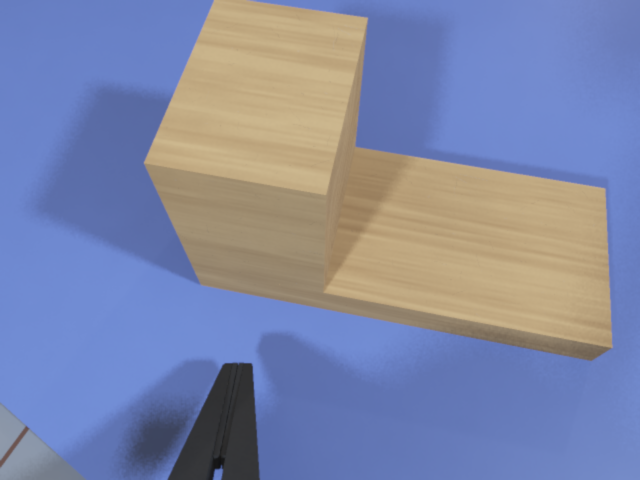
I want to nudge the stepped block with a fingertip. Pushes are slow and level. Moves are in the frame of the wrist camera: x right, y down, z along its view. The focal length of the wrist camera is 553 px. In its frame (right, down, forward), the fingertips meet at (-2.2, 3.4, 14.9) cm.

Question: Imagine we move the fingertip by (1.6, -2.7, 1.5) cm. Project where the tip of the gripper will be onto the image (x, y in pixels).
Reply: (301, 263)

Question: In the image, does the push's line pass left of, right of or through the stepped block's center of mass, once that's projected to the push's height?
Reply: Through it

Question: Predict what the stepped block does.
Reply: It slides along with almost no turn.
